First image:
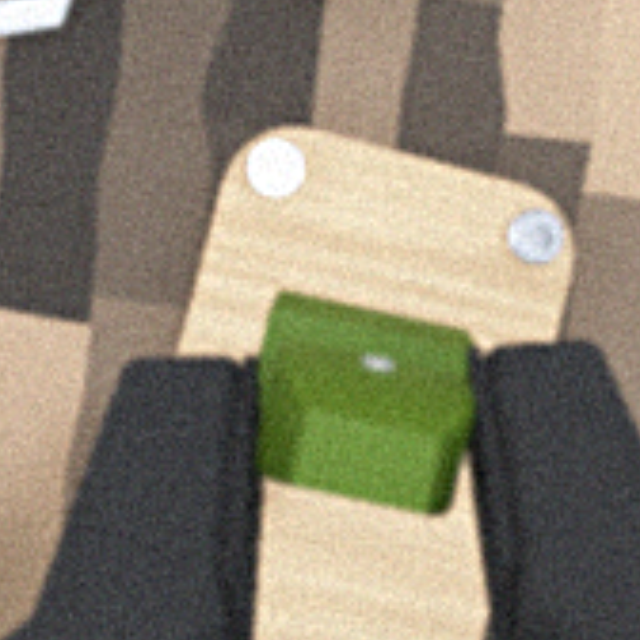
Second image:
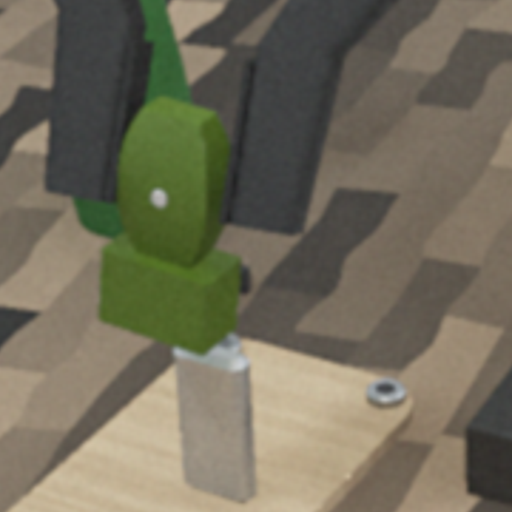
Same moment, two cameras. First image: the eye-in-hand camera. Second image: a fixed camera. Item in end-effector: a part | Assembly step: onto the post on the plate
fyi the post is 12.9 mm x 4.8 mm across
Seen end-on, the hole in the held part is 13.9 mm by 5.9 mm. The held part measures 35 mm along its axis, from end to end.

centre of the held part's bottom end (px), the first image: [362, 364]
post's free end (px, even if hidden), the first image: [322, 459]
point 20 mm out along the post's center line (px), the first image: [341, 506]
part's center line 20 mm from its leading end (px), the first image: [364, 411]
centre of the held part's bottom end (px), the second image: [167, 325]
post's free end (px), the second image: [211, 349]
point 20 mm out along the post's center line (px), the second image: [203, 235]
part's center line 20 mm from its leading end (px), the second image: [174, 206]
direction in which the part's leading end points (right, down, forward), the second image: [-0.06, 0.88, 0.47]
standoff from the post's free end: 0.010 m
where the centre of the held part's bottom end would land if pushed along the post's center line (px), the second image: [171, 383]
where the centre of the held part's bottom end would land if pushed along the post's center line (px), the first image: [351, 350]
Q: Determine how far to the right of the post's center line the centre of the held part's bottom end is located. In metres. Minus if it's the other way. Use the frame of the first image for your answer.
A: 0.003
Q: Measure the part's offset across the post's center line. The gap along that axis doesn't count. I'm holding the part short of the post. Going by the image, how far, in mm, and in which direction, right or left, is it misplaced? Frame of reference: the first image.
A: 3 mm, right
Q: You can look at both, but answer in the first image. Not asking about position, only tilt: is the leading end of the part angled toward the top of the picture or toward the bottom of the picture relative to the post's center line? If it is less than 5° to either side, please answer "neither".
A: neither
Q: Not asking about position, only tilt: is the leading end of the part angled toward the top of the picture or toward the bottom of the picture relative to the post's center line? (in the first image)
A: up
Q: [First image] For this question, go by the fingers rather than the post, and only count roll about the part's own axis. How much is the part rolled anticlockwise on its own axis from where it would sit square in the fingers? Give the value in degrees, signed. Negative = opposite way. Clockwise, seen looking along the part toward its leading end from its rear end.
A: -15
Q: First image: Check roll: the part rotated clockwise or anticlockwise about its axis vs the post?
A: anticlockwise
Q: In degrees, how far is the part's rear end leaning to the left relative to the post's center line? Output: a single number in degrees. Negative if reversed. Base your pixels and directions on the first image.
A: 6
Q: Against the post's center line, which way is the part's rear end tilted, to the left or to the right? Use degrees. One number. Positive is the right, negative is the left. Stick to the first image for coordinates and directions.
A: -6
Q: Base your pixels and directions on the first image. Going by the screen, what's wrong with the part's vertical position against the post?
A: It's high
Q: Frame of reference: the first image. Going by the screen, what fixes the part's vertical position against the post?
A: Bring it lower
